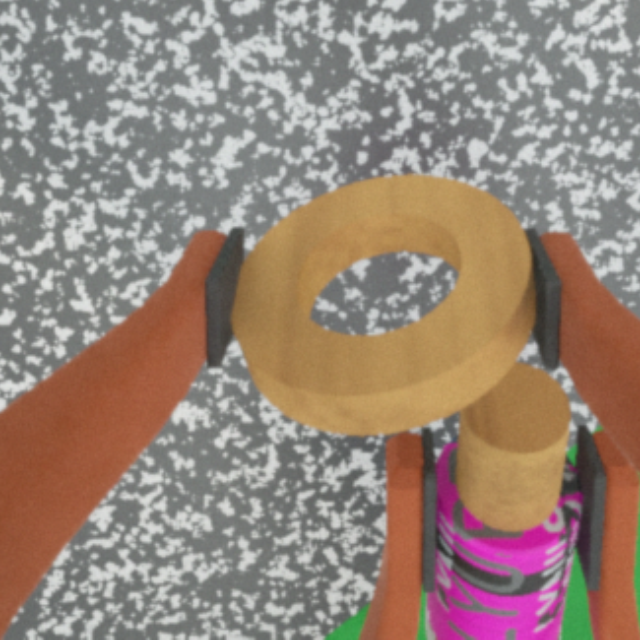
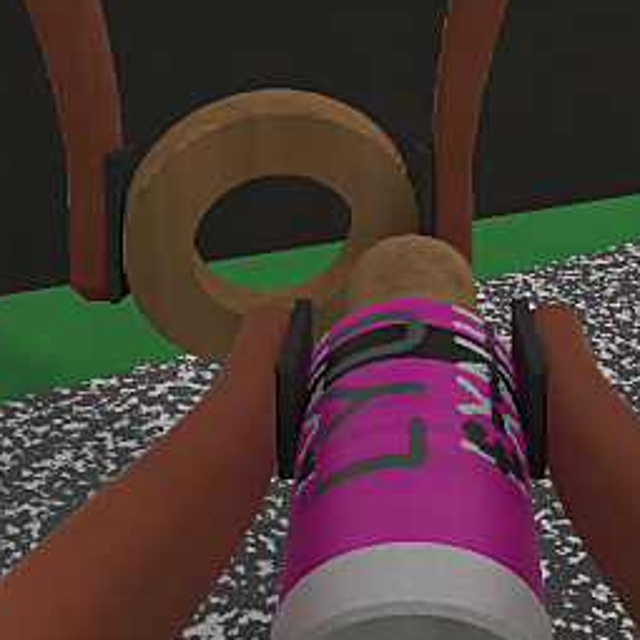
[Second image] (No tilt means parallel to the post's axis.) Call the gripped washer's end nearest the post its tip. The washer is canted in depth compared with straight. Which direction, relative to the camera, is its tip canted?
Toward the camera

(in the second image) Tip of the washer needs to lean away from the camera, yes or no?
Yes

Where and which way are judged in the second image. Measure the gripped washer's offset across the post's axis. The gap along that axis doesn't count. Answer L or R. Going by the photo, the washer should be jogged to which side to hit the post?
R

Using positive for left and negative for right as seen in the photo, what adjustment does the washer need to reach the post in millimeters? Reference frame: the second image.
-17 mm

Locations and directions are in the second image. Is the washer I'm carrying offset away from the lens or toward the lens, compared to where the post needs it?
It's offset away from the lens.

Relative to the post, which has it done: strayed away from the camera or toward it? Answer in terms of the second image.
away

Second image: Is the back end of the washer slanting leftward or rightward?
It slants leftward.

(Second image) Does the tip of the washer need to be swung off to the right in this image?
No.
